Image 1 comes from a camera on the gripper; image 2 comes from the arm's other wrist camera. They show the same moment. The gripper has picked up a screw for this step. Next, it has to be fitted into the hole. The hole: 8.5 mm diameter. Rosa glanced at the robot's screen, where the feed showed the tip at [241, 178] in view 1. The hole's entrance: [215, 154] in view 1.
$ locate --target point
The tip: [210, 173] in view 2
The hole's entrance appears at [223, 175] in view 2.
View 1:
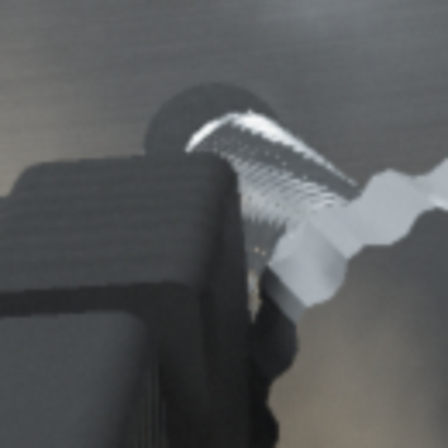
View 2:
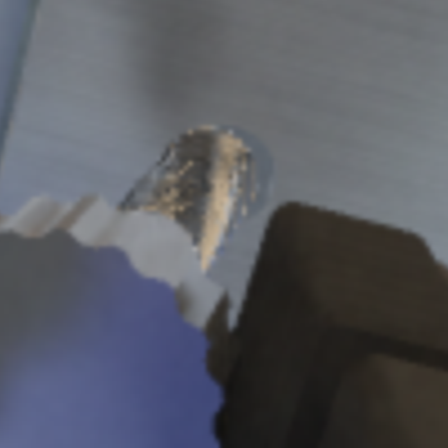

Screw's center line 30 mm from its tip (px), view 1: [390, 323]
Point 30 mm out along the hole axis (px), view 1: [222, 319]
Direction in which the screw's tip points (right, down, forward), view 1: [-0.24, -0.14, 0.96]
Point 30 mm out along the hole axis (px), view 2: [233, 324]
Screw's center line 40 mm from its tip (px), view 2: [75, 361]
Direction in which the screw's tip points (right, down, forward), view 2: [0.29, -0.15, 0.95]
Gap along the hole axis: 2.9 mm
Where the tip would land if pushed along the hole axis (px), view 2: [210, 162]
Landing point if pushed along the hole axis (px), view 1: [240, 165]

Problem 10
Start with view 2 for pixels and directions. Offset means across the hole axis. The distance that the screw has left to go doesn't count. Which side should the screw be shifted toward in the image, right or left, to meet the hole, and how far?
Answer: Right, 1.0 mm

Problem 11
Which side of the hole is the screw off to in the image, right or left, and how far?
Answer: Left, 1.0 mm

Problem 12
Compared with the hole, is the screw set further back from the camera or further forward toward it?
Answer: Further forward

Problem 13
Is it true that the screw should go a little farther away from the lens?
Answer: Yes

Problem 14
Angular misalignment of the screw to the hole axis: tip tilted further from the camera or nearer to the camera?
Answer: Further

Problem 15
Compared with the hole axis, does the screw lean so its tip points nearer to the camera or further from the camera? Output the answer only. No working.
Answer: Further
